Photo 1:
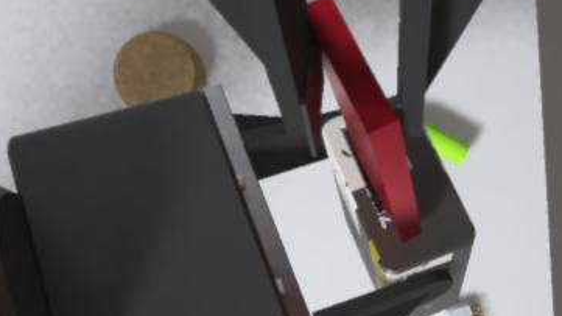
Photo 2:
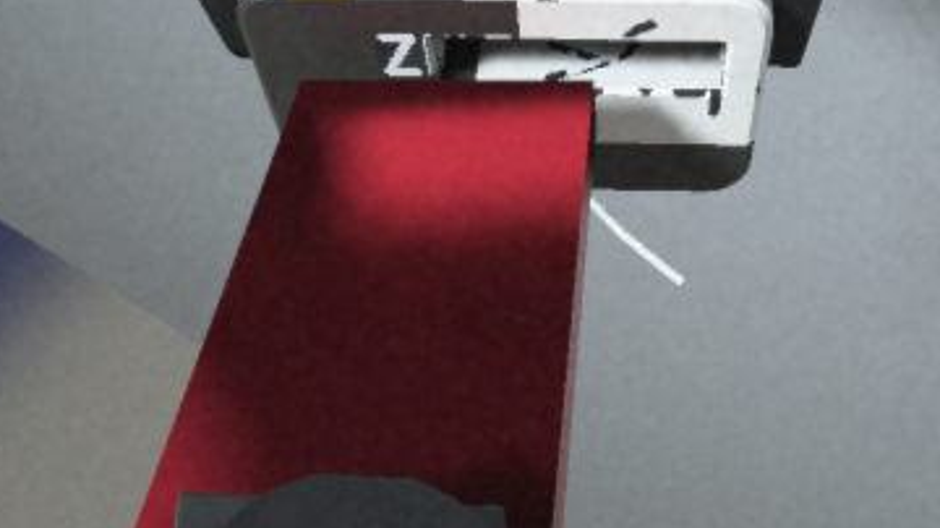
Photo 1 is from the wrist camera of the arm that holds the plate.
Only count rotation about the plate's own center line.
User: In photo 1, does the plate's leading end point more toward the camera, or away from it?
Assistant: away
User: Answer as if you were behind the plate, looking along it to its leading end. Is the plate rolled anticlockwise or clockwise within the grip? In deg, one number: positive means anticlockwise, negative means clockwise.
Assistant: 27.0
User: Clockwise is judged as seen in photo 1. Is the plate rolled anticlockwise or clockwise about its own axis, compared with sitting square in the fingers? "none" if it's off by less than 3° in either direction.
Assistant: anticlockwise
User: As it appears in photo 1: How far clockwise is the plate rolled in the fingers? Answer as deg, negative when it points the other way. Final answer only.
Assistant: -27.0
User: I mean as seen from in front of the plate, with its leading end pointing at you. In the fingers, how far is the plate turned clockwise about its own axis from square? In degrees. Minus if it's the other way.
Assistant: 27.0
